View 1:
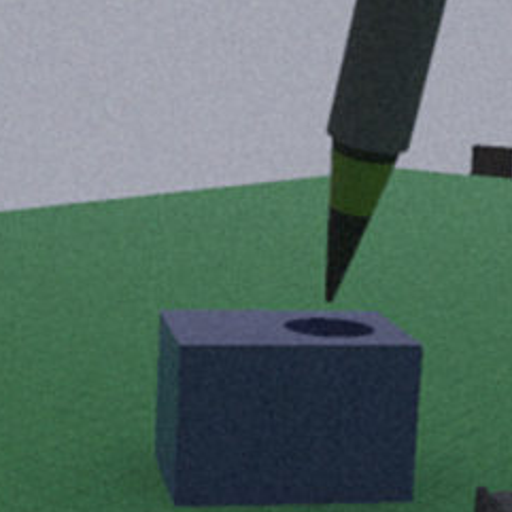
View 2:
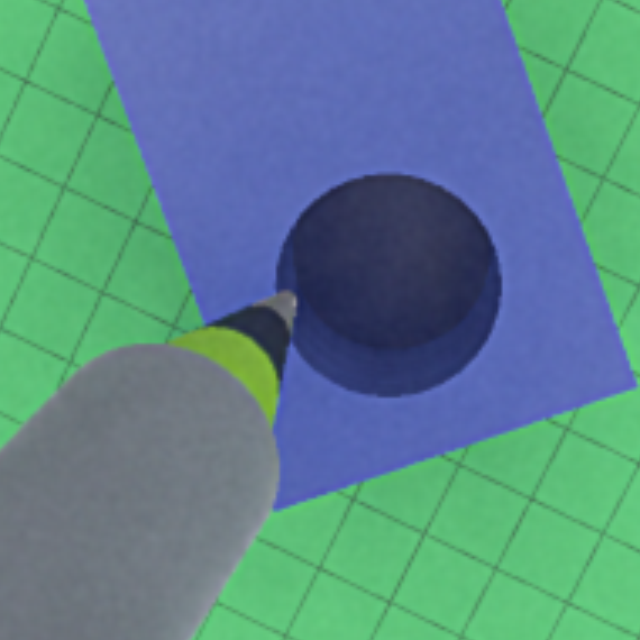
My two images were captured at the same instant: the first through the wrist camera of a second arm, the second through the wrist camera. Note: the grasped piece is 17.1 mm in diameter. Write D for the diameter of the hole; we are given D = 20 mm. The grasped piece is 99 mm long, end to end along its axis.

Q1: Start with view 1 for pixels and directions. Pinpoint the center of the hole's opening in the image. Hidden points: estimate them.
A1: [329, 327]
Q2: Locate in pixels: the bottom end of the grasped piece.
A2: [328, 301]
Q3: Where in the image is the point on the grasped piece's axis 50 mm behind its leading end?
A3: [383, 73]
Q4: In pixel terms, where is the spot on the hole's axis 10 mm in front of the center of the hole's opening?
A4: [331, 282]
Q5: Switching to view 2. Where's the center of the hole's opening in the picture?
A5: [387, 286]
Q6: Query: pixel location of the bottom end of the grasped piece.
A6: [286, 300]
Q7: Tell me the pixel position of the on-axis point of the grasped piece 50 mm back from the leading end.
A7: [98, 537]
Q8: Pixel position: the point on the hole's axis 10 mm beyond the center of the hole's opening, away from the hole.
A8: [386, 300]
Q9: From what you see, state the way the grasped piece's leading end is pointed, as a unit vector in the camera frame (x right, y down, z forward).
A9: [0.28, -0.30, 0.91]
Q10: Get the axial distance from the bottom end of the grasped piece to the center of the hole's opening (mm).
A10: 7.5 mm
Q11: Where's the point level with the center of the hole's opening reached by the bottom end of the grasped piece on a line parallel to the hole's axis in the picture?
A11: [291, 289]
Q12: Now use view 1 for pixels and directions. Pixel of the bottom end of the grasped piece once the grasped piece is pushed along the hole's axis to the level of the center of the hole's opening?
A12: [326, 335]
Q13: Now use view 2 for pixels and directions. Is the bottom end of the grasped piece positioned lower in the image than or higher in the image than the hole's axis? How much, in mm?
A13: lower, 0.4 mm
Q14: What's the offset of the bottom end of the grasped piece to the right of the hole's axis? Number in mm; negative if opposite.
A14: -8.5
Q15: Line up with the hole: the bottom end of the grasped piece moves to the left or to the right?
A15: right
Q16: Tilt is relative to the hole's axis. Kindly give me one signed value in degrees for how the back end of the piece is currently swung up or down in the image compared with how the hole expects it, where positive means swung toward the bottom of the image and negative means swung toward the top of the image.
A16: +11°
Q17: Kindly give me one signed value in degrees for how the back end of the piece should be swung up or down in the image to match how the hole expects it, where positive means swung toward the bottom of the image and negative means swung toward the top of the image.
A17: -11°
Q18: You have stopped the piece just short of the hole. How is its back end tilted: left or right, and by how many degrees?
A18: Left, 11°
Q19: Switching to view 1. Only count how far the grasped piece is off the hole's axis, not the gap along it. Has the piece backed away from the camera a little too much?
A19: No
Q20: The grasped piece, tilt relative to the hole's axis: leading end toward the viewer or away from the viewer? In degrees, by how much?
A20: away, 12°
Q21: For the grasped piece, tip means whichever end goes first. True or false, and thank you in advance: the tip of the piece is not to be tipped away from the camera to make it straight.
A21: True
